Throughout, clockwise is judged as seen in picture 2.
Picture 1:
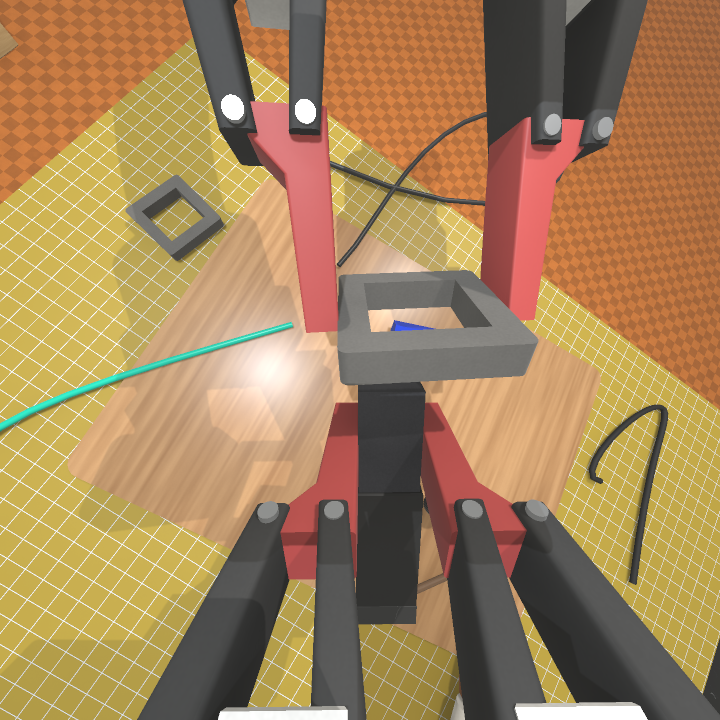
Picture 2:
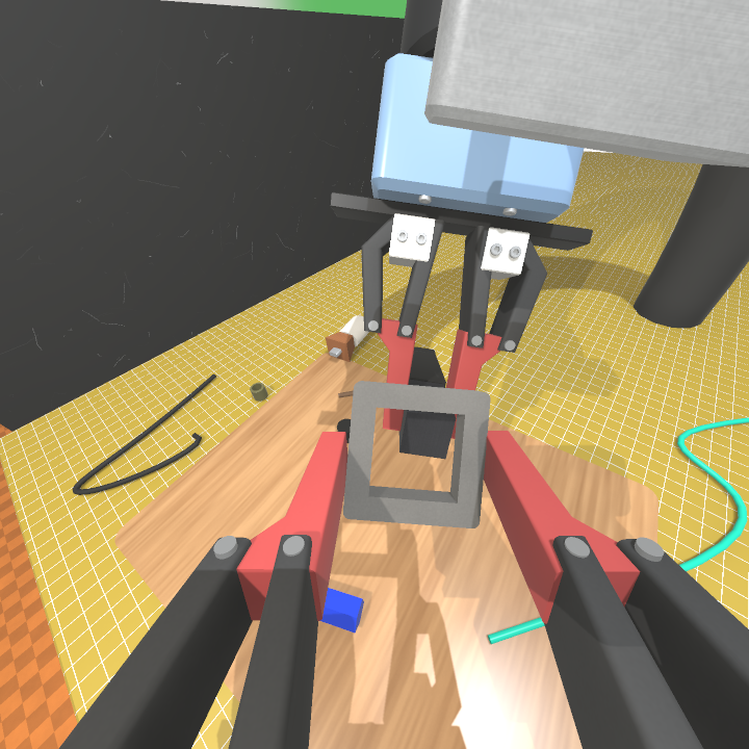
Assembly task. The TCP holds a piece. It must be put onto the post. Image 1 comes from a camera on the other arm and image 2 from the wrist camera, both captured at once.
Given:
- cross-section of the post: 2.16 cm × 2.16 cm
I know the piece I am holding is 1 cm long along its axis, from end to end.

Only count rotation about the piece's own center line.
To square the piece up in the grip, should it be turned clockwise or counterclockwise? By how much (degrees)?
5° counterclockwise

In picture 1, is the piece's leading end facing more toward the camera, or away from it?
away
